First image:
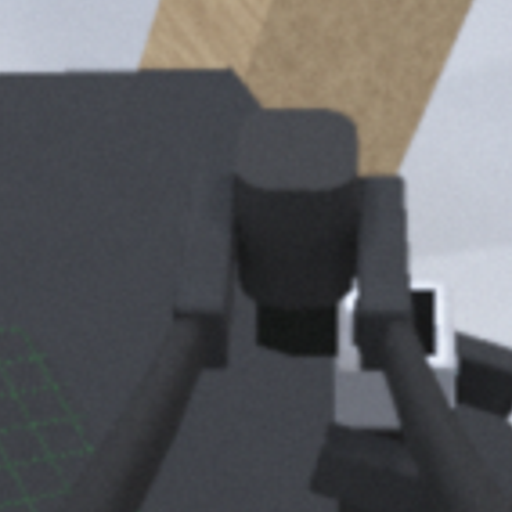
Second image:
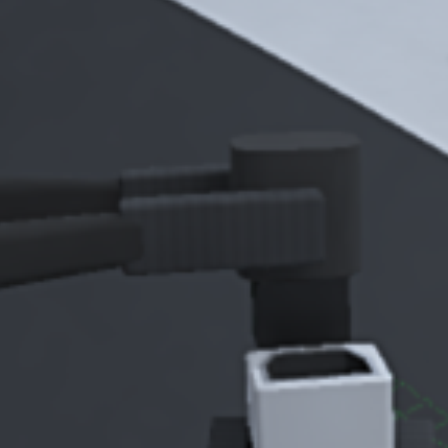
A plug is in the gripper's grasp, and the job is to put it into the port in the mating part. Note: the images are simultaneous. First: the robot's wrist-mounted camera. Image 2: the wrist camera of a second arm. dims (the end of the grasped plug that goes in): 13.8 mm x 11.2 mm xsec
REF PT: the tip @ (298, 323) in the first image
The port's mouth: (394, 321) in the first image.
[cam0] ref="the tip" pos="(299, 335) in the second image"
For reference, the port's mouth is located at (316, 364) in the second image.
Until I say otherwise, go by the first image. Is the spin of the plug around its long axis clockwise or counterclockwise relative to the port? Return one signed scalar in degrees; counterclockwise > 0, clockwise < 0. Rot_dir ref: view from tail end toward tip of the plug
1.2
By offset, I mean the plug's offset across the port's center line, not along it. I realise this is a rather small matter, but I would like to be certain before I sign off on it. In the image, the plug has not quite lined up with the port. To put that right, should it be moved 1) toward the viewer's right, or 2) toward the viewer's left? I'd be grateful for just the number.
1
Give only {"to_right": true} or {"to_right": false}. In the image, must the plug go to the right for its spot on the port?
{"to_right": true}
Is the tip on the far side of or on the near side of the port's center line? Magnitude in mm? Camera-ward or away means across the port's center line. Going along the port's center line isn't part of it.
0.6 mm to the near side
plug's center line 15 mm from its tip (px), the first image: (297, 238)
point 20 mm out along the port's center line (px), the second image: (311, 225)
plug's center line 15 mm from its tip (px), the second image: (296, 238)
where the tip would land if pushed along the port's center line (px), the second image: (299, 337)
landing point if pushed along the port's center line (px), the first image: (298, 325)
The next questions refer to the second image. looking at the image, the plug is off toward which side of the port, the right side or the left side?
the left side
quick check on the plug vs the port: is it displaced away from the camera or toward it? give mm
away from the camera, 13.2 mm
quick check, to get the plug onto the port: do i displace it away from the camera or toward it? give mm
toward the camera, 13.2 mm
